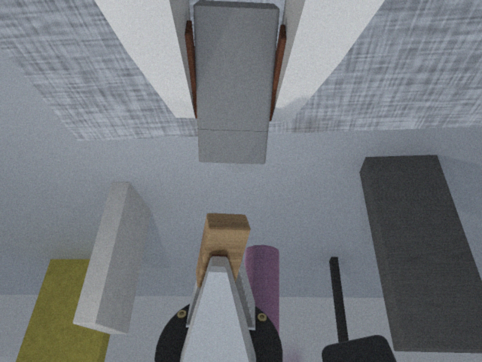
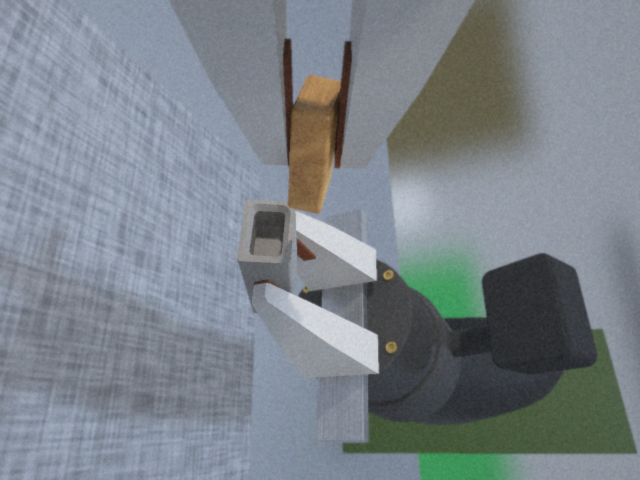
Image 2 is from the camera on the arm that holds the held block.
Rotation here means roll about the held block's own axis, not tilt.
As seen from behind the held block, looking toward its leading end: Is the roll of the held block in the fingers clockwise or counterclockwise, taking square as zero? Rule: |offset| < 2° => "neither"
clockwise
